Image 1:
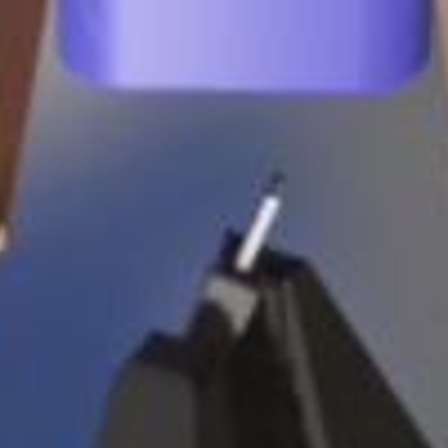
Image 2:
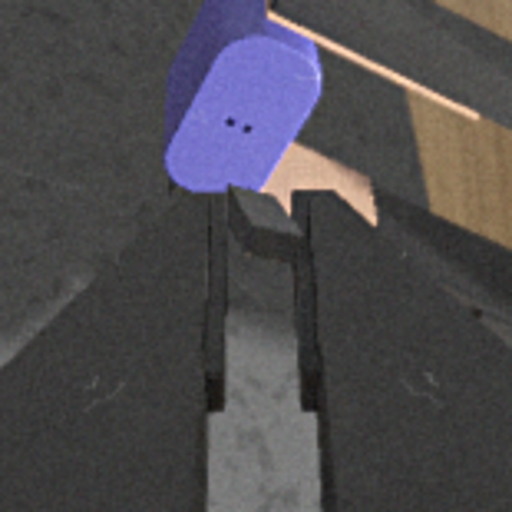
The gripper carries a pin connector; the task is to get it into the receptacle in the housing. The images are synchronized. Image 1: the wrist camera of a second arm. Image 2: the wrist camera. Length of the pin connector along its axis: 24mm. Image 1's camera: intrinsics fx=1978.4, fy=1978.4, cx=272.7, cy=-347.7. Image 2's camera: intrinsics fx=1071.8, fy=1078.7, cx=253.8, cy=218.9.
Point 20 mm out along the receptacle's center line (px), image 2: (243, 209)
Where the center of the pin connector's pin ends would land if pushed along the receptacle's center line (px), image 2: (236, 140)
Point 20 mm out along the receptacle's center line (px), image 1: (245, 271)
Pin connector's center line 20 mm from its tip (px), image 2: (266, 233)
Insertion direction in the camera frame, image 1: [0.02, -0.95, -0.32]
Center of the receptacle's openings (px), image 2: (238, 126)
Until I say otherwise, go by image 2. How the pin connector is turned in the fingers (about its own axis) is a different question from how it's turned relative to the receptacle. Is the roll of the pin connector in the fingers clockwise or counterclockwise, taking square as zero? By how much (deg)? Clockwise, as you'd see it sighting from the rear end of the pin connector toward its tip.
Unclear from this view: somewhere between 39 deg clockwise and 6 deg clockwise. A closer look or another angle would help.
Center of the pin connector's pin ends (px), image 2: (238, 188)
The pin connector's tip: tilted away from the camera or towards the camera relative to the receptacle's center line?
Away
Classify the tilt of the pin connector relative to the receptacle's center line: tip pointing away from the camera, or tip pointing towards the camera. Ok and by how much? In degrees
Away, 19 deg
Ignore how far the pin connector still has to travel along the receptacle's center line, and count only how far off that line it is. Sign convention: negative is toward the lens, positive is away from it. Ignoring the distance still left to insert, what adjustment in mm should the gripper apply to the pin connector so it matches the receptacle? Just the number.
-2.3
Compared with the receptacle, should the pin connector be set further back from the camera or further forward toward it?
Further forward
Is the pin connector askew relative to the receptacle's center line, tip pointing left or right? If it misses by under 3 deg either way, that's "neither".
Left
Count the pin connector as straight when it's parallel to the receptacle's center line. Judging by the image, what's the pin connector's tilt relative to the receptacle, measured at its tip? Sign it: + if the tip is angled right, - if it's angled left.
-8°
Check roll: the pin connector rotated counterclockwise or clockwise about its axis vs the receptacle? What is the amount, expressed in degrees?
Can't tell exactly from this view: probably between 15 deg clockwise and 18 deg counterclockwise. I'd look again from closer, or from another side.
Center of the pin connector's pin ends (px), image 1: (277, 185)
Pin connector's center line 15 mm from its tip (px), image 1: (205, 341)
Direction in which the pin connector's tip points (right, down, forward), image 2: [-0.17, -0.28, 0.95]
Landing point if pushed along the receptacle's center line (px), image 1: (280, 40)
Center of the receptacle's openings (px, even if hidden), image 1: (249, 34)
